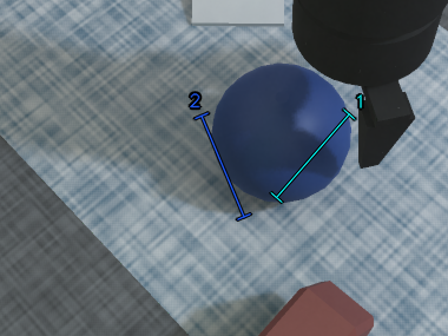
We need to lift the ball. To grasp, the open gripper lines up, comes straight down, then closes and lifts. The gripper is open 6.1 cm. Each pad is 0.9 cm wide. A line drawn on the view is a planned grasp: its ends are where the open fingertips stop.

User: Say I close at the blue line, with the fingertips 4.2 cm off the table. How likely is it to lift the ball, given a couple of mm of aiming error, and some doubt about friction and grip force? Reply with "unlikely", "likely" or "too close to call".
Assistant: unlikely
